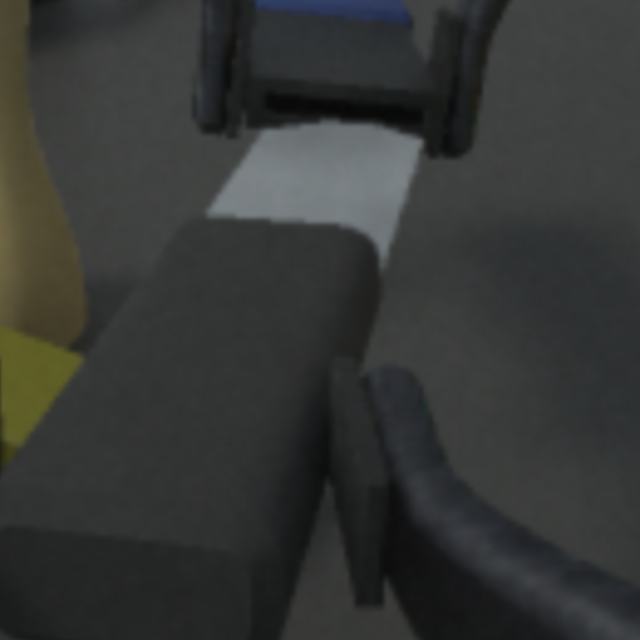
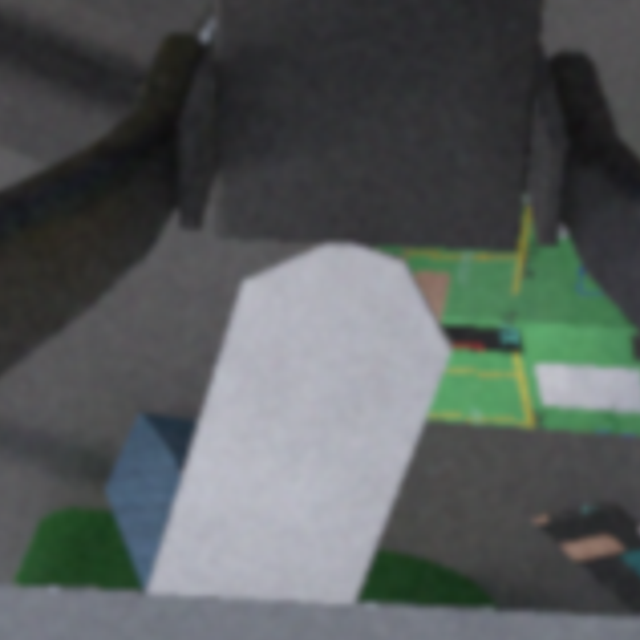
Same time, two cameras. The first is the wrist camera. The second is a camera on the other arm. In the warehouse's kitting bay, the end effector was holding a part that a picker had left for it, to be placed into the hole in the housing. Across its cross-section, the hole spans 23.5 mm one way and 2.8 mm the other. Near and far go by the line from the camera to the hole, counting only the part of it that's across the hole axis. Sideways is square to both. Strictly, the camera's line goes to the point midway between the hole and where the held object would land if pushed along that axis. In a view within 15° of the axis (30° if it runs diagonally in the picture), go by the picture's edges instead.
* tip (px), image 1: [349, 125]
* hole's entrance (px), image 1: [345, 111]
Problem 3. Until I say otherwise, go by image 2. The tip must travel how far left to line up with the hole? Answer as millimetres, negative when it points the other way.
0.2
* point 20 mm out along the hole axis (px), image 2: [362, 381]
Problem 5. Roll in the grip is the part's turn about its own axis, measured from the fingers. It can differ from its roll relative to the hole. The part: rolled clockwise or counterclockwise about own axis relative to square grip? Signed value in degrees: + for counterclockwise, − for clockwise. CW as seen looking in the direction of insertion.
0
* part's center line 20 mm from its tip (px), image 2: [316, 404]
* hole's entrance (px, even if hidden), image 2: [369, 221]
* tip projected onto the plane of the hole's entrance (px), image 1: [346, 116]
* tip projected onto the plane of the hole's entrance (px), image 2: [371, 216]
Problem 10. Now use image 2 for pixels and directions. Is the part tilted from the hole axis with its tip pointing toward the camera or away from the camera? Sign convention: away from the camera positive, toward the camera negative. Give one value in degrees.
3
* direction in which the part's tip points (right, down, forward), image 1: [0.22, -0.29, 0.93]
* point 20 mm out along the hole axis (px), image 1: [363, 157]
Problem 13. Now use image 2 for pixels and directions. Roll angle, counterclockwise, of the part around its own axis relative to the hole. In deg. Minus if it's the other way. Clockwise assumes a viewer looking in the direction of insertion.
6
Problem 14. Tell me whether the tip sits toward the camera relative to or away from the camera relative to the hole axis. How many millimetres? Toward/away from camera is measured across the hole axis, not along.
away, 0.8 mm
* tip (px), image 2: [370, 249]
